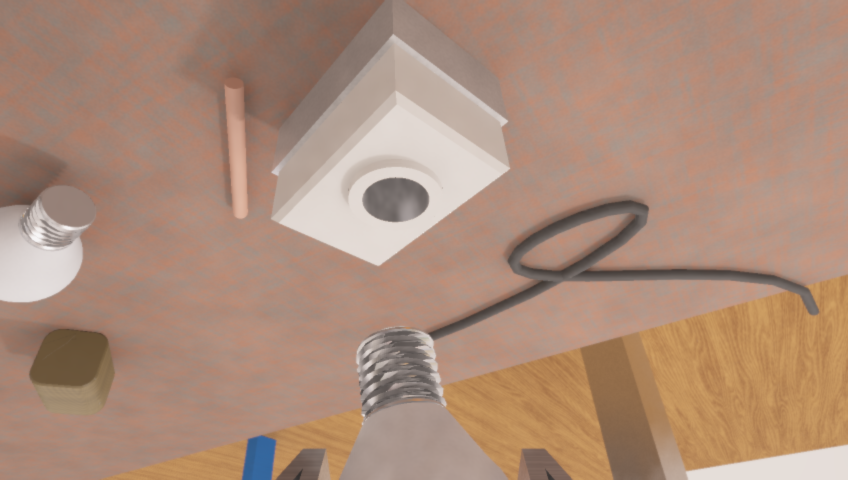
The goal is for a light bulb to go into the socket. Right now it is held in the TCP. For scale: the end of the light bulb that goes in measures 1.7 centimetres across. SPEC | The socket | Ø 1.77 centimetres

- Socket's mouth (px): [396, 200]
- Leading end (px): [394, 346]
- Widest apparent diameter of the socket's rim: 67 px
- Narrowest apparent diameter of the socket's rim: 45 px
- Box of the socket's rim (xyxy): [362, 177, 429, 222]
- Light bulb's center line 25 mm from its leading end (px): [412, 464]
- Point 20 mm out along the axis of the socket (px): [397, 263]
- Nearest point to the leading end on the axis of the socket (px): [399, 344]
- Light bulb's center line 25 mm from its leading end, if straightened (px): [396, 470]
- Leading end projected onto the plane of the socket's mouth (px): [392, 203]

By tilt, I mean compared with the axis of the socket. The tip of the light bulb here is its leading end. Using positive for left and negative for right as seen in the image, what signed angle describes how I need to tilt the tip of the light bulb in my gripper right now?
-7°

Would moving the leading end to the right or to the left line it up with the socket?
Right

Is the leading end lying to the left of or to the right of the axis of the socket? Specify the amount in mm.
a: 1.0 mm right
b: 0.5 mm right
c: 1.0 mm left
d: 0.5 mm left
c

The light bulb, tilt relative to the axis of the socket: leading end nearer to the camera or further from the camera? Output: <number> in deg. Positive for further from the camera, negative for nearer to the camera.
5

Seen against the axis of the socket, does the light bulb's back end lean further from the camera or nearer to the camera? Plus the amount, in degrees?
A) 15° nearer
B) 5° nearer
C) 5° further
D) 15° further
B

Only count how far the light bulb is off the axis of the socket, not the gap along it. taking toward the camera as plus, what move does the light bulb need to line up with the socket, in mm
+0.9 mm

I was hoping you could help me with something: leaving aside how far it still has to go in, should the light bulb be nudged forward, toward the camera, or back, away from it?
forward
